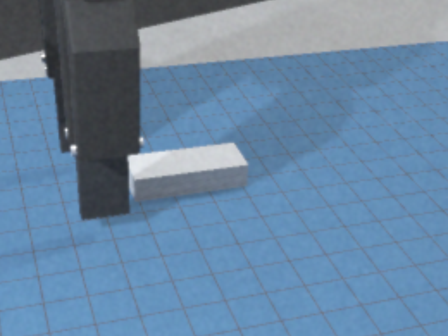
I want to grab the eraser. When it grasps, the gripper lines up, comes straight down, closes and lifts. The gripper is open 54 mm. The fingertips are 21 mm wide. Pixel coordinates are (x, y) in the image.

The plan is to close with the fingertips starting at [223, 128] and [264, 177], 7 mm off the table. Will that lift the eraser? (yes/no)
yes
